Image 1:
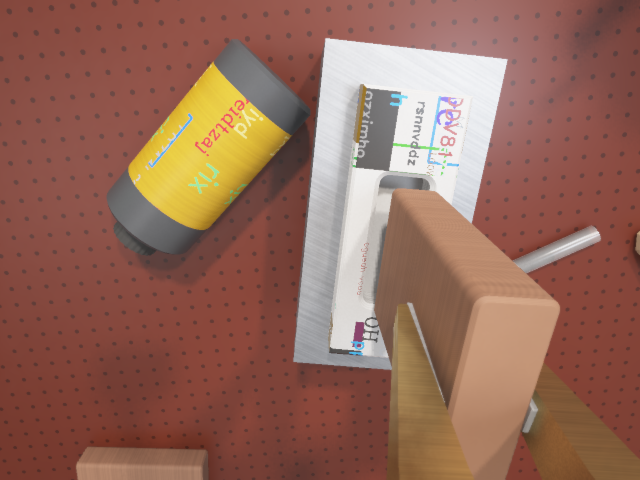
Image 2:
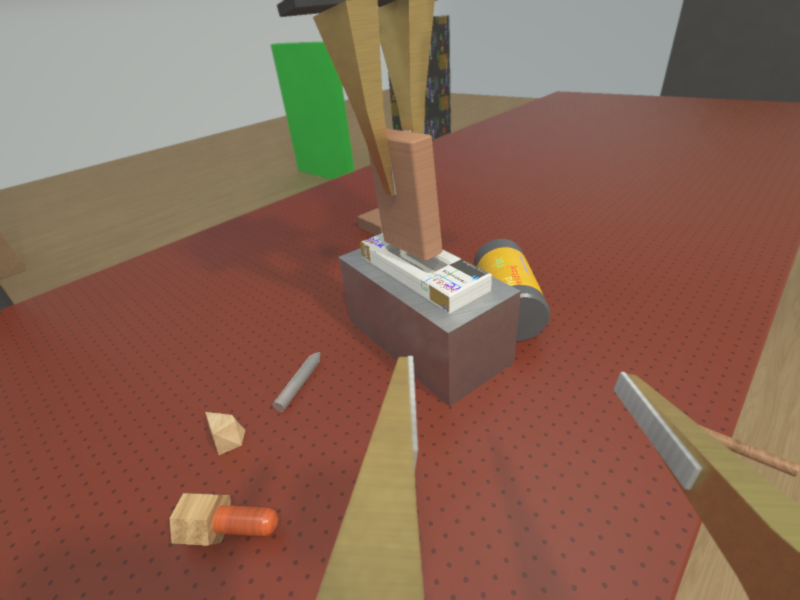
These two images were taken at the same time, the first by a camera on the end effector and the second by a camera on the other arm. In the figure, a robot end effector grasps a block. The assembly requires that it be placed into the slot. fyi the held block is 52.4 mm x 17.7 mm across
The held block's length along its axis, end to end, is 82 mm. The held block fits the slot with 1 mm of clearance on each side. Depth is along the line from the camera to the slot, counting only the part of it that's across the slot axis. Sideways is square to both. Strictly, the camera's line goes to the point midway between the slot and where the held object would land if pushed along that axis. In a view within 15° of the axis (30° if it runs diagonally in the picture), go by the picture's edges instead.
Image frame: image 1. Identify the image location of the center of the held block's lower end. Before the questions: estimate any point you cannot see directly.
[404, 255]
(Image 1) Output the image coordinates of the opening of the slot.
[395, 245]
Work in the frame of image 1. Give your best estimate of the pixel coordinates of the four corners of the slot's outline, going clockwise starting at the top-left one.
[381, 174], [432, 180], [409, 309], [362, 304]
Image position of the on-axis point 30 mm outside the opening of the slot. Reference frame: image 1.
[411, 274]
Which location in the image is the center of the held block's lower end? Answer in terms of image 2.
[412, 247]
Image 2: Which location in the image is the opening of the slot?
[416, 254]
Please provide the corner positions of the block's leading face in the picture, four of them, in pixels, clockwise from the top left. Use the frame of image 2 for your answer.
[384, 241], [400, 234], [442, 252], [425, 261]
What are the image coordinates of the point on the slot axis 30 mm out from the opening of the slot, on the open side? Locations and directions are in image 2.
[413, 218]
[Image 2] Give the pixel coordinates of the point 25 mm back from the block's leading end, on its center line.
[408, 216]
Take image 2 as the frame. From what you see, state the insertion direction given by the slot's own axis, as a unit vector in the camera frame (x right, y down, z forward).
[0.08, 0.82, 0.57]
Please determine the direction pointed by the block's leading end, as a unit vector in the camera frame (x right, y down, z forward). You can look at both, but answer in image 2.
[0.14, 0.82, 0.55]
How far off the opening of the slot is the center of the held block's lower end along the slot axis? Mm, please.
7 mm
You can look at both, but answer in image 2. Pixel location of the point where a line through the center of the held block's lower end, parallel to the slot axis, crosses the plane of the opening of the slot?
[412, 255]
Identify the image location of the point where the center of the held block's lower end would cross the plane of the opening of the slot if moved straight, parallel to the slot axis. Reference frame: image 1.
[401, 249]
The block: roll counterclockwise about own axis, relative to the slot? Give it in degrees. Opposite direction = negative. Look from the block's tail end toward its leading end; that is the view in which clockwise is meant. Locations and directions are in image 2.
1
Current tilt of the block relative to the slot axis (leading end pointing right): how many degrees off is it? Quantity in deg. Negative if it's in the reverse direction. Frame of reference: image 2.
3
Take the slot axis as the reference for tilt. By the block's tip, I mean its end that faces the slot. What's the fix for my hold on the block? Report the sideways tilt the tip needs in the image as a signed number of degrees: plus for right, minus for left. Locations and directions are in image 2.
-3°
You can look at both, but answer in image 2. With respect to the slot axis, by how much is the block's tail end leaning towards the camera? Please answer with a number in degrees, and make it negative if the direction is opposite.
-1
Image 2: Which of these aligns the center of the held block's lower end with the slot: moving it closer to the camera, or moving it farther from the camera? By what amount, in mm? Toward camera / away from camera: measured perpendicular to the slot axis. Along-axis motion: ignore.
0 mm
